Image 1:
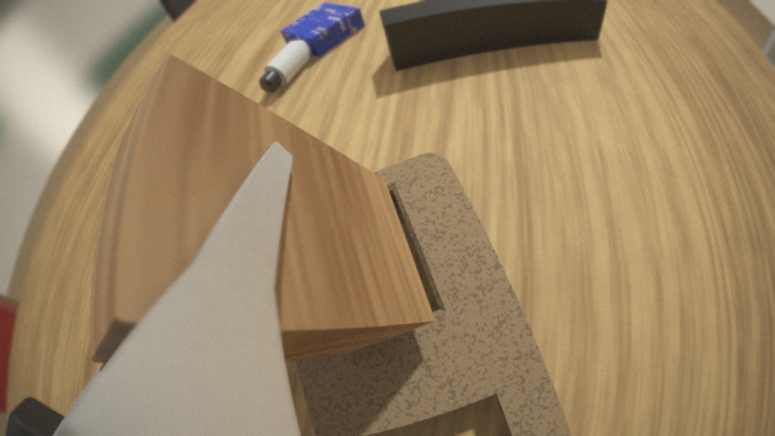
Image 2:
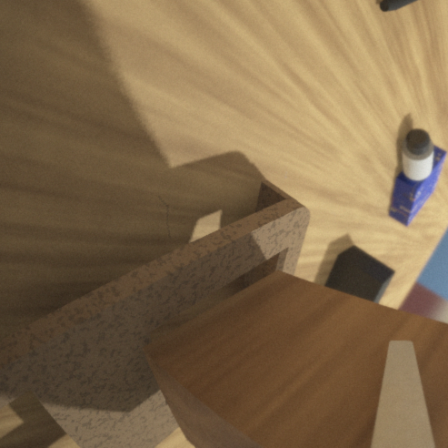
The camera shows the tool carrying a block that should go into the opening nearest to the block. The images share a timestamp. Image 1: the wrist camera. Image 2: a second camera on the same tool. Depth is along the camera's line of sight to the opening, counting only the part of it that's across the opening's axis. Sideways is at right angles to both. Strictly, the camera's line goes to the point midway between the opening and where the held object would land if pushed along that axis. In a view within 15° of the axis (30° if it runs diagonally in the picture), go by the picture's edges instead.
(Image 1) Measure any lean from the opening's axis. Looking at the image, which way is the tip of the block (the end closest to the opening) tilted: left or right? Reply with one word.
right
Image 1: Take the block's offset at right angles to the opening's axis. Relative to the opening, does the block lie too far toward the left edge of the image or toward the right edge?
It lies too far toward the right edge.
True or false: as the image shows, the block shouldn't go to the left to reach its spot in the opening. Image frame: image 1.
False
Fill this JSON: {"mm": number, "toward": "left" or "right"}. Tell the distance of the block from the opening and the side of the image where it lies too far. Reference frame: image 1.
{"mm": 2.0, "toward": "right"}
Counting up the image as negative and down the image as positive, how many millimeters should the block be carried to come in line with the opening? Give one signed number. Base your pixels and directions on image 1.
-5.9 mm
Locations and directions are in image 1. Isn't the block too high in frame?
No
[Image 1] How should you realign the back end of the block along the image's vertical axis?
Tilt it up
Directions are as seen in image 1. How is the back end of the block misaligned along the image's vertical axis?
Tilted down
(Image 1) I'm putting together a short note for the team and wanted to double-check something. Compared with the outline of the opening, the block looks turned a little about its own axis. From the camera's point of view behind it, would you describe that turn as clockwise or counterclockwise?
Clockwise
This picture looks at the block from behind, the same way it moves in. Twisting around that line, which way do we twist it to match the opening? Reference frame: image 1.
Counterclockwise.
